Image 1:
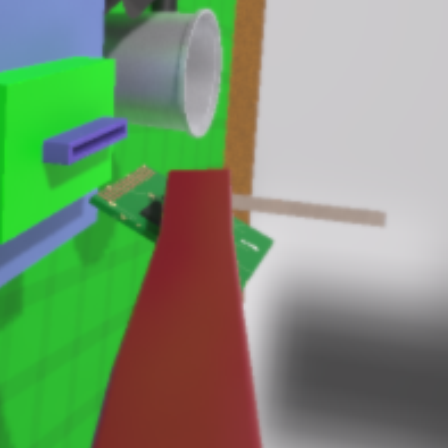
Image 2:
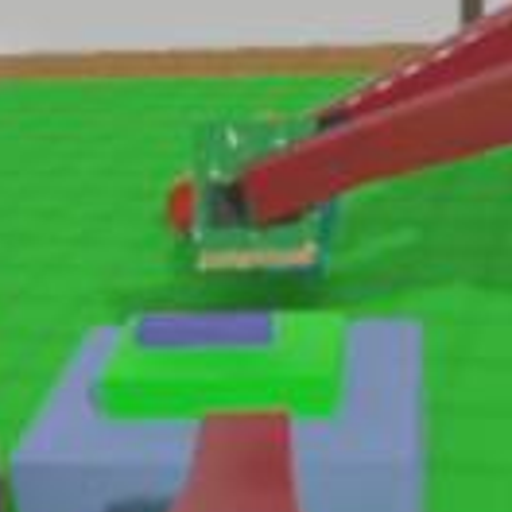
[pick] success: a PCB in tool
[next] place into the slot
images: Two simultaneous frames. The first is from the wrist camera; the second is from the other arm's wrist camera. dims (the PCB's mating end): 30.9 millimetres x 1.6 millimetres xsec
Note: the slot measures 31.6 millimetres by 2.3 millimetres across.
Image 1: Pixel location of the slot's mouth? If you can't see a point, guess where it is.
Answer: [101, 140]
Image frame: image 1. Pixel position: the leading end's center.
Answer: [118, 181]
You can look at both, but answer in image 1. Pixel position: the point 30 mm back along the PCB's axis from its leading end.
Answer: [233, 250]
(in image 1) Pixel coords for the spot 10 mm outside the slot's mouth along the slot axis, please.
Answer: [139, 144]
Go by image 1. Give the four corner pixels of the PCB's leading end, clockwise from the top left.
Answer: [91, 196], [144, 163], [141, 169], [88, 202]
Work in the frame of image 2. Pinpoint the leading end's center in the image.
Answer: [258, 267]
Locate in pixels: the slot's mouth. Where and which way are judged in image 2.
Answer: [202, 317]
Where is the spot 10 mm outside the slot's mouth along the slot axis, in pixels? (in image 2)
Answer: [197, 281]
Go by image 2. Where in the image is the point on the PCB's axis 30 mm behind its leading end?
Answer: [254, 146]
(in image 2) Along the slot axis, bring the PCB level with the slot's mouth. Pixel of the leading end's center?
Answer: [262, 306]
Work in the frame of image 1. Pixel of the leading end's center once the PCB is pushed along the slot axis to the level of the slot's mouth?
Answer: [75, 176]
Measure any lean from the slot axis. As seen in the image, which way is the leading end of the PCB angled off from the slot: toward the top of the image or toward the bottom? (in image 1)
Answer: top
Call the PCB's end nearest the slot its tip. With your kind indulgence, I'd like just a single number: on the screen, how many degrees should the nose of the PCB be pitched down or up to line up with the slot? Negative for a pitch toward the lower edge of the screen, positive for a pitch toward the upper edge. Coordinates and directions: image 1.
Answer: -23°
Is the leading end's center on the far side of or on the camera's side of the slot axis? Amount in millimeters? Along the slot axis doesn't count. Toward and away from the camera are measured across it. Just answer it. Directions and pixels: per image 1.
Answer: camera's side, 12 mm
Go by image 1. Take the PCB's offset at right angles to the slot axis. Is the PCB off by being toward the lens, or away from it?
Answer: Toward the lens, 12 mm.
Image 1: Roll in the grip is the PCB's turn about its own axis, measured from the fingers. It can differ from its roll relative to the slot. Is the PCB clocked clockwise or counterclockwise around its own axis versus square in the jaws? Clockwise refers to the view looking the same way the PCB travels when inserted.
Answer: clockwise
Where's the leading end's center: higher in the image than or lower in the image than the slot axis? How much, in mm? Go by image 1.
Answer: lower, 9 mm
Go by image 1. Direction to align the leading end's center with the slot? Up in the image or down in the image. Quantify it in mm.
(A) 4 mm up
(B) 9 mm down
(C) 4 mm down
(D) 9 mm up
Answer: D
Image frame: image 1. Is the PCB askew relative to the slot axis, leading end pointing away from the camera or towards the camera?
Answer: towards
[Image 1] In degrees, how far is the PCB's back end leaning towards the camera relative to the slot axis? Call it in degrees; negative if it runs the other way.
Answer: -6
